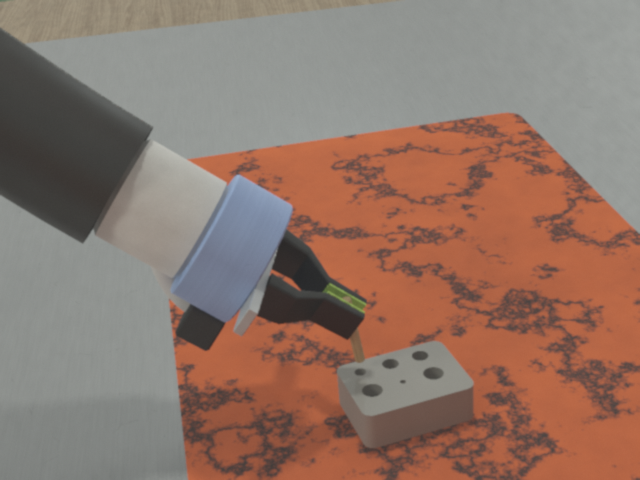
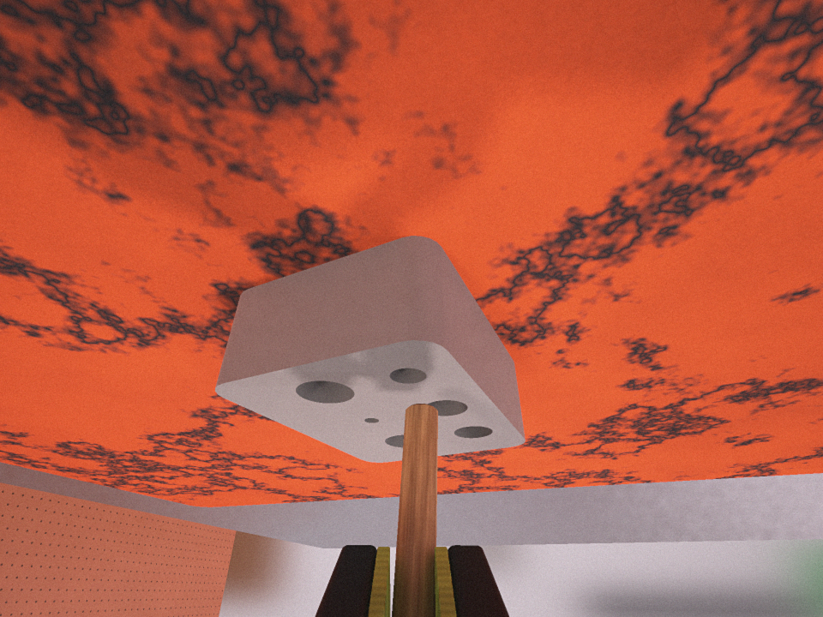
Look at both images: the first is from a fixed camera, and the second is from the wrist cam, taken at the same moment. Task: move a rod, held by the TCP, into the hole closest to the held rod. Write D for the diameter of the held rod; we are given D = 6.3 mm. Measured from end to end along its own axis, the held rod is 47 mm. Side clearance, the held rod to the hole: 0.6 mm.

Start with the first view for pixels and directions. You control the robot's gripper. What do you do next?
Tilt the rod's back end 7° right, pivoting on its tip. Shift the rod 2.7 mm towards the camera. Then slide it straight in.

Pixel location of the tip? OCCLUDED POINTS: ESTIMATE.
[360, 360]

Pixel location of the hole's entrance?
[360, 372]

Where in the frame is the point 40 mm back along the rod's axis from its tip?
[347, 308]

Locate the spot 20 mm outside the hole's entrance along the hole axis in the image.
[358, 345]

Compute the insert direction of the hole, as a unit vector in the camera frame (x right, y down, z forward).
[0.08, 0.87, 0.48]

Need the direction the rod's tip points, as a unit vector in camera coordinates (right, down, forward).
[0.21, 0.84, 0.51]

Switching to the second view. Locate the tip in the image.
[421, 410]

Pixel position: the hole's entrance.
[408, 376]

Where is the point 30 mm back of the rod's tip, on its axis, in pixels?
[414, 596]

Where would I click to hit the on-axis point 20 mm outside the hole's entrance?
[407, 481]

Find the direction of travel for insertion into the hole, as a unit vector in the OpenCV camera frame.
[0.00, -0.83, 0.55]

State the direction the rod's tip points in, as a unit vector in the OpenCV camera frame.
[0.05, -0.76, 0.65]

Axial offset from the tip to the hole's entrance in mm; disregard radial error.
7.1 mm

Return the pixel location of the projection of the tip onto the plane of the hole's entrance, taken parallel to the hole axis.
[421, 376]

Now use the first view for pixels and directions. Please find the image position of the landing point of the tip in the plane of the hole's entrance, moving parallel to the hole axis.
[360, 369]
